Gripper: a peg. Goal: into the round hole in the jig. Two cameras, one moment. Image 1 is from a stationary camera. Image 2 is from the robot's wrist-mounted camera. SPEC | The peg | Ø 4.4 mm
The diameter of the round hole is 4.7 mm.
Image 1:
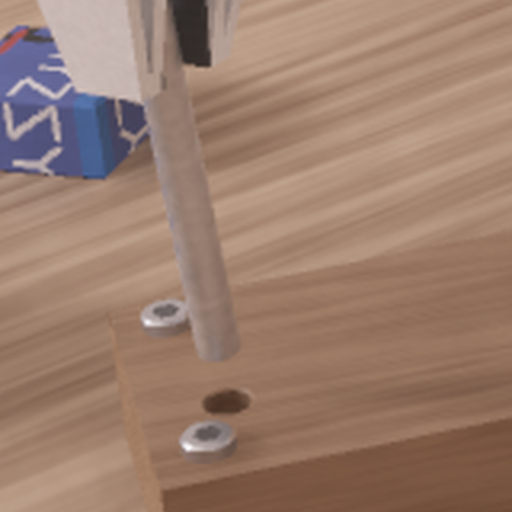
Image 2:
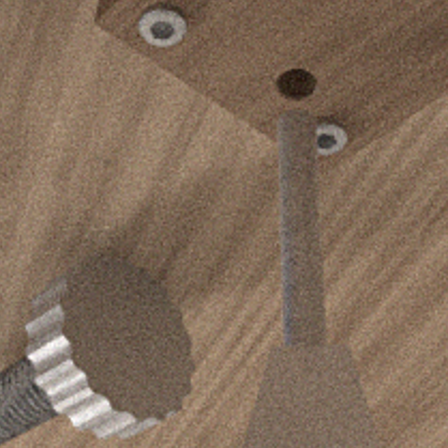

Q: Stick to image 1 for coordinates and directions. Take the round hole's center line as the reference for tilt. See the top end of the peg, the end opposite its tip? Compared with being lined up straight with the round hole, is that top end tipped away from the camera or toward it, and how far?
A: Toward the camera, 6 degrees.
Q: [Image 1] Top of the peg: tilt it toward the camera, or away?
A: Away
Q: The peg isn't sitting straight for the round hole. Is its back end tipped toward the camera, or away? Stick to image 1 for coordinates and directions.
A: Toward
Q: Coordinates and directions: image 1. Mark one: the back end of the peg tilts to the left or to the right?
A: left
